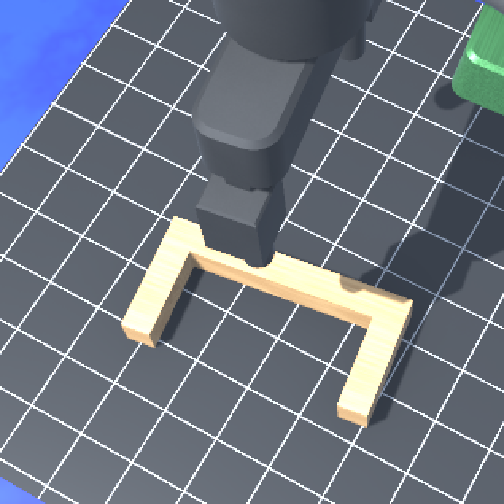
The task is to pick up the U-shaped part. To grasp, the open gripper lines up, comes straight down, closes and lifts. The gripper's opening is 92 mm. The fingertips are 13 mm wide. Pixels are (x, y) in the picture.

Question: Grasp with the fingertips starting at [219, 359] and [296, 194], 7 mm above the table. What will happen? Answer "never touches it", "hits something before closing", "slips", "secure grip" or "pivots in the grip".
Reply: secure grip
